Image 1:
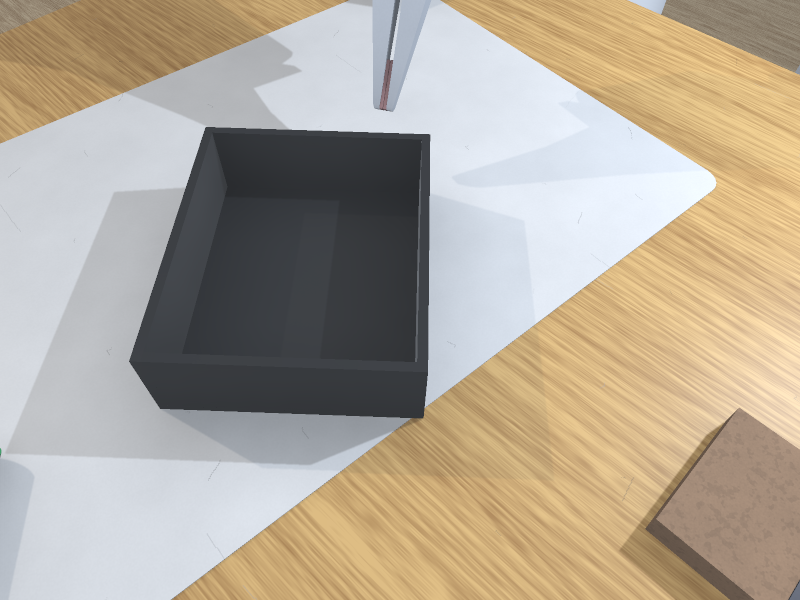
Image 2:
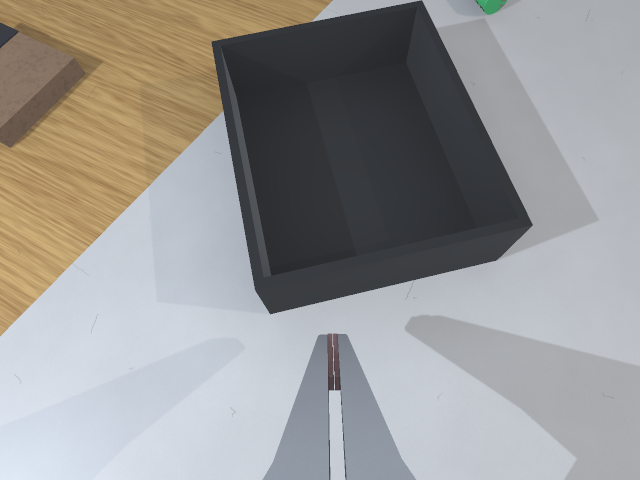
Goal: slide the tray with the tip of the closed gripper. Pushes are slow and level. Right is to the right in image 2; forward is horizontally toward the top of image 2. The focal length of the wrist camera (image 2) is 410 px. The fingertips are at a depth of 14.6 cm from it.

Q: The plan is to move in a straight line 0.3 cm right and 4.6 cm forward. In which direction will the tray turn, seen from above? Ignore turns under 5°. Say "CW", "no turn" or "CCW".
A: no turn
